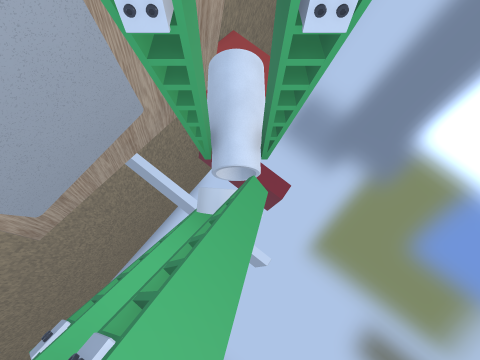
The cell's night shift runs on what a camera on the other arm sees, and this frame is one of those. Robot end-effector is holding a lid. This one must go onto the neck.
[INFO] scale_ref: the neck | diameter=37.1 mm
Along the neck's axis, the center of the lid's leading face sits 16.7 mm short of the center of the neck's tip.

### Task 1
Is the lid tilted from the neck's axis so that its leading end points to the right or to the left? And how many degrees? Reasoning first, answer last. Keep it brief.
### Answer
Leading end at [231, 190]
10 mm back along its center line: [230, 205]
If it were straight, that would be at [231, 205]
The difference has a component of 1.2 px to the left
At about 1.5 px/mm, that's 1.2 / 1.5 = 0.8 mm
Its rear end leans asin(0.8 / 10) = 5° that way, so its leading end points to the right
Final answer: Right, 5°
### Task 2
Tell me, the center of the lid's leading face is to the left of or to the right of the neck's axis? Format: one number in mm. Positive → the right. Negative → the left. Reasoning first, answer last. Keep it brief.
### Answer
Leading end at [231, 190], neck at [236, 174]
Gap along the axis ≈ 16.7 mm
Pushed straight on, it lands at [231, 167]
Its miss has a component of 4.6 px to the left
Scale that way ≈ 1.38 px/mm
Offset = 4.6 / 1.38 = 3.3 mm
Final answer: -3.3
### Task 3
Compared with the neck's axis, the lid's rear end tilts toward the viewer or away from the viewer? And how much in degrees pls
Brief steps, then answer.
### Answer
If it were straight, the lid would be seen about 75° from end-on
It's seen about 88° from end-on
Its rear end leans 88 - 75 = 13° away from the viewer, so its leading end points toward the viewer
Final answer: Away, 13°
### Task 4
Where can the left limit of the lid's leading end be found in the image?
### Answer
[199, 187]
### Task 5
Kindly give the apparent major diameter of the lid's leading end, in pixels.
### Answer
65 px
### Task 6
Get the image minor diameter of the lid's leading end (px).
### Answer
2 px
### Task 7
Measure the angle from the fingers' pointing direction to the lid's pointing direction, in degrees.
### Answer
49°
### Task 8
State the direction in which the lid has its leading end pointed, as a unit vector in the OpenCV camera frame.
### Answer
[0.08, -0.99, 0.08]
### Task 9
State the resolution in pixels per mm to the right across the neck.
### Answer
1.3
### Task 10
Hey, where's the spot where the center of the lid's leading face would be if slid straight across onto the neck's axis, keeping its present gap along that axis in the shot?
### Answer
[236, 195]
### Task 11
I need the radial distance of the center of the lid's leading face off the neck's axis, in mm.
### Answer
15.8 mm
